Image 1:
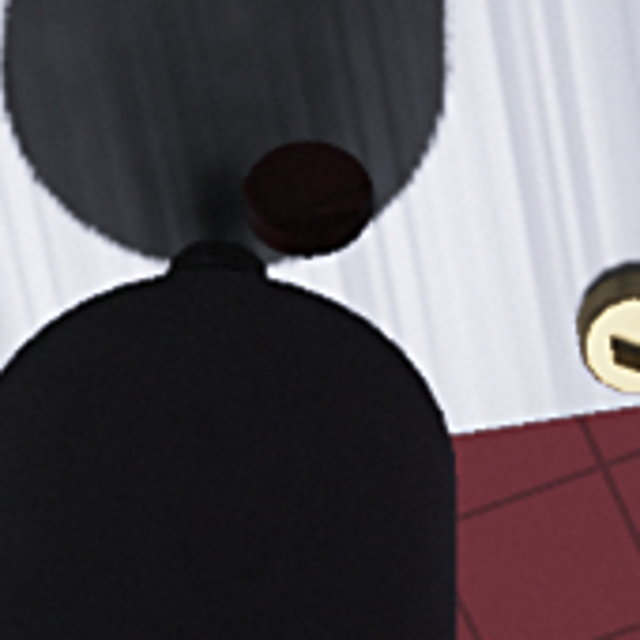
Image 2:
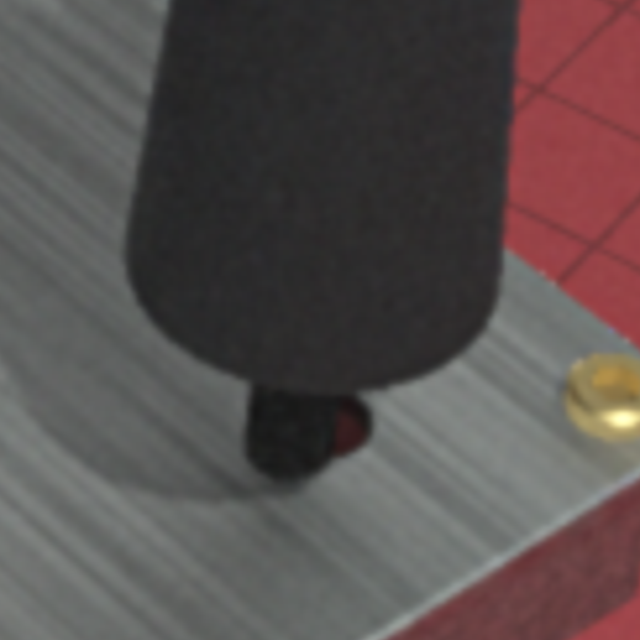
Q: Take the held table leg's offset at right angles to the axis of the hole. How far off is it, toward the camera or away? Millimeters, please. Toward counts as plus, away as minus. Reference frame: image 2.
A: +5.8 mm
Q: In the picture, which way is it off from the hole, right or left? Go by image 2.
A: left
